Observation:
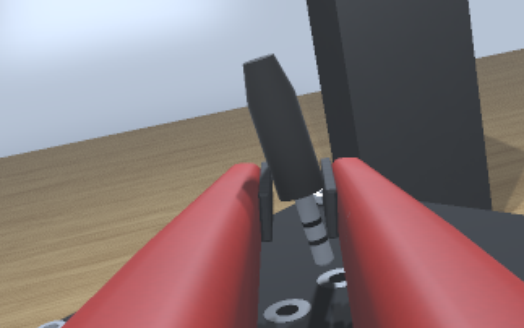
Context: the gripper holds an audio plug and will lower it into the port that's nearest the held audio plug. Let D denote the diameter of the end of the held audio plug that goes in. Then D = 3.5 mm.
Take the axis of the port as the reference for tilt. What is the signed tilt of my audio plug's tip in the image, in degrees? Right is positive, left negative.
8°

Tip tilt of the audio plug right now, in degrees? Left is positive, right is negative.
-8°

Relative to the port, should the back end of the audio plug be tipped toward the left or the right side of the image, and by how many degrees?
Toward the right side, 8 degrees

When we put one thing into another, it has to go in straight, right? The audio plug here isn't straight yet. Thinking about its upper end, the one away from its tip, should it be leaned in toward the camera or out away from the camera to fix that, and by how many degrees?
In toward the camera, 2 degrees.

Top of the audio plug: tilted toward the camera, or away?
Away

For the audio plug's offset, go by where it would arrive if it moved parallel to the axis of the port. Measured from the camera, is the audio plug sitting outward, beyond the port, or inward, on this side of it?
Outward

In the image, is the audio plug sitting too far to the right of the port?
No
